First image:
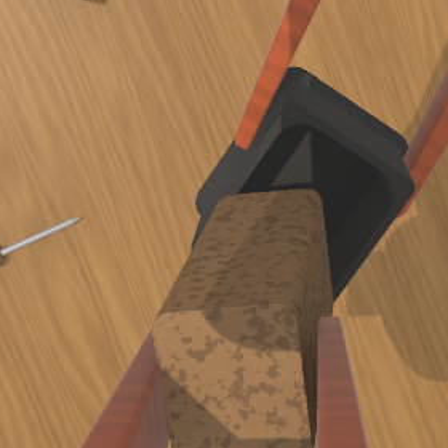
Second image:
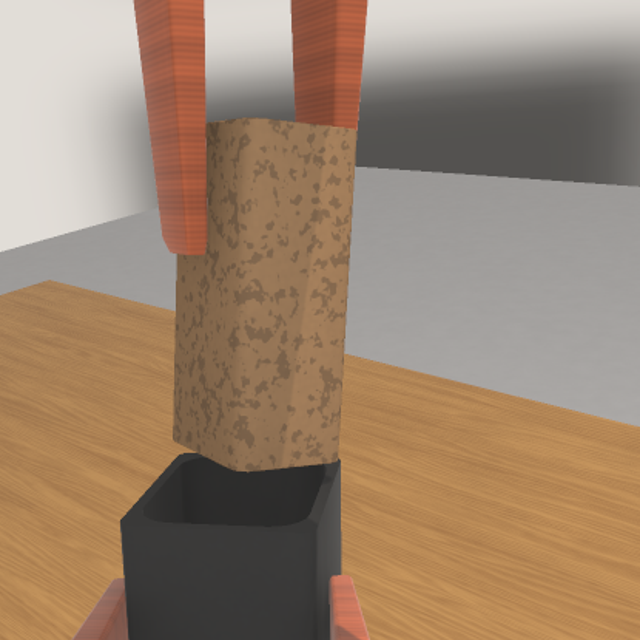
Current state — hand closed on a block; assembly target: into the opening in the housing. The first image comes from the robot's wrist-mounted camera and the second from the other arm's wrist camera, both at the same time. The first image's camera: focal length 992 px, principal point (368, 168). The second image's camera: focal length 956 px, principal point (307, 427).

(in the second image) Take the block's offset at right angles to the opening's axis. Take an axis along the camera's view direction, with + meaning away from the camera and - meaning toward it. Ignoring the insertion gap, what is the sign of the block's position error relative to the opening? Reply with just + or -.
+
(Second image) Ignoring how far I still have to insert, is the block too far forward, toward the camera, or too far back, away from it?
It's too far back.
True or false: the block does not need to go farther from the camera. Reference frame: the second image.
True
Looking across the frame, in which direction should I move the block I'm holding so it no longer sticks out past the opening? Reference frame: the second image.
To the left.
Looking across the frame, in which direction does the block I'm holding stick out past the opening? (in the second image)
To the right.
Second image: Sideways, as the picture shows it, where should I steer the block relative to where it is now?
Further left
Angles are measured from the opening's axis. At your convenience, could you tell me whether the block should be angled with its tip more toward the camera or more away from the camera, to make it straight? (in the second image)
Away
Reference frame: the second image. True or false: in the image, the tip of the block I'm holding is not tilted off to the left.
False
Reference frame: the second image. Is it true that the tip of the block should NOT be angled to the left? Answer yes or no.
yes
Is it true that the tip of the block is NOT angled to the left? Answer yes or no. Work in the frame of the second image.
no
